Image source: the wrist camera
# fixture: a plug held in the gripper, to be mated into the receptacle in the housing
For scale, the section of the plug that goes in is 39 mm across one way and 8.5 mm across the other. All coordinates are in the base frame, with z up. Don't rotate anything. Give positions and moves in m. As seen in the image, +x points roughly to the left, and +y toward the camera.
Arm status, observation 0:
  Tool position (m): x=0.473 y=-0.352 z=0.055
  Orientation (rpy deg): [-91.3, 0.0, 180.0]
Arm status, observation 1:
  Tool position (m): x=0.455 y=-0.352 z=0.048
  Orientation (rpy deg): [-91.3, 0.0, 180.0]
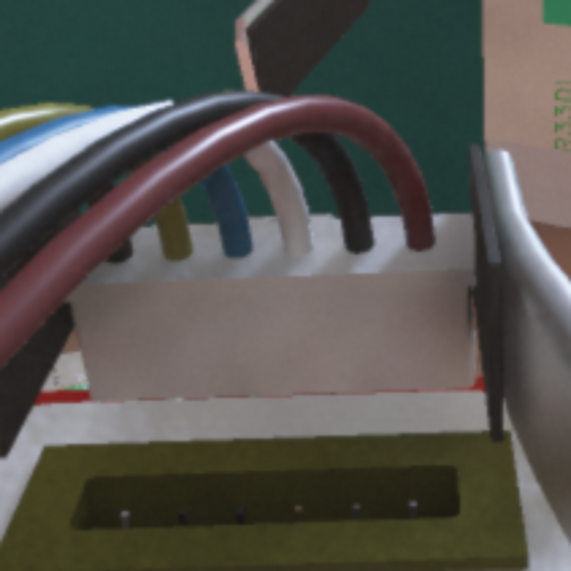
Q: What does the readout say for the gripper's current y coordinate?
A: -0.352 m
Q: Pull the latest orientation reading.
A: [-91.3, 0.0, 180.0]
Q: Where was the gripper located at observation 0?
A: x=0.473 y=-0.352 z=0.055
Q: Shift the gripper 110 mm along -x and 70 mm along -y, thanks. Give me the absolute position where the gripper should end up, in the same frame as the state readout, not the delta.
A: x=0.345 y=-0.422 z=0.048
